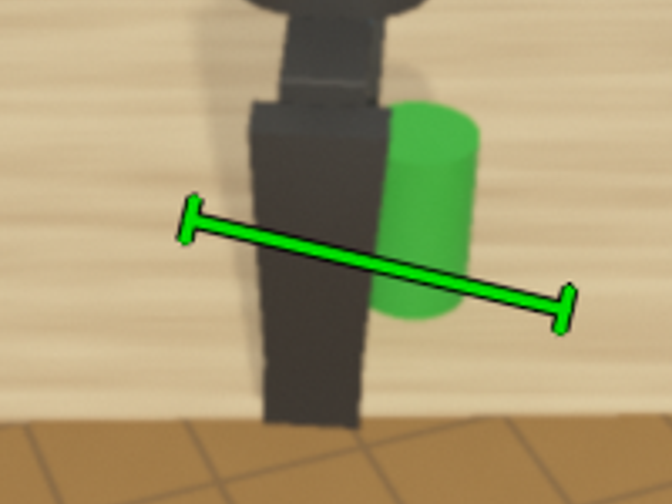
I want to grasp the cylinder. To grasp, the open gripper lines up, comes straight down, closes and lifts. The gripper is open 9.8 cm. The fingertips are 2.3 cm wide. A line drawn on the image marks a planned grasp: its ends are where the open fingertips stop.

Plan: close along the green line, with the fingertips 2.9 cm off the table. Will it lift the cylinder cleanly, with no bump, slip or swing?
No
